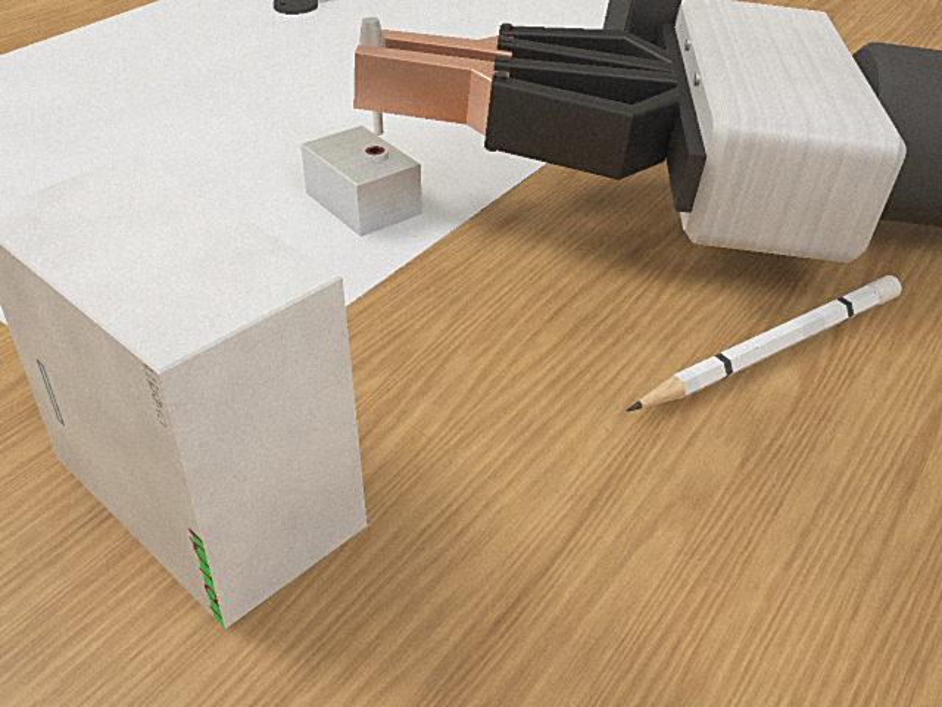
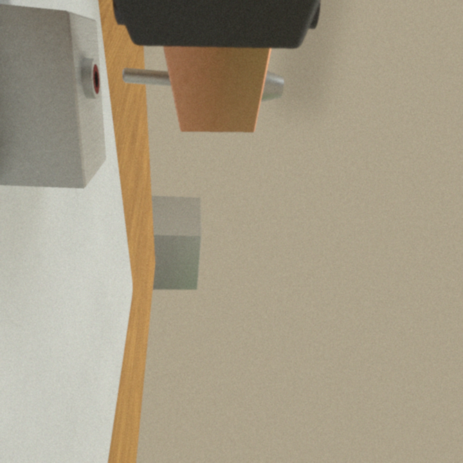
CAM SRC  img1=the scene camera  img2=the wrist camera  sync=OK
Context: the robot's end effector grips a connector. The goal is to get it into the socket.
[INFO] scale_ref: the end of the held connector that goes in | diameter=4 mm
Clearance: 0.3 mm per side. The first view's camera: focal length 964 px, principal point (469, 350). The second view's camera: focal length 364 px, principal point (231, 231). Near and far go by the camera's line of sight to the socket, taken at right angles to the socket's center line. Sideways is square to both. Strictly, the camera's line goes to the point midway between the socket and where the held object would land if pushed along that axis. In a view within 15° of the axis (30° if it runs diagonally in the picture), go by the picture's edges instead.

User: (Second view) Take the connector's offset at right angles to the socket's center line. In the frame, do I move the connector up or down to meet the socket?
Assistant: down
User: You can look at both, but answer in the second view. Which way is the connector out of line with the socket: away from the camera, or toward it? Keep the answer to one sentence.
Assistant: It is out of line toward the camera.
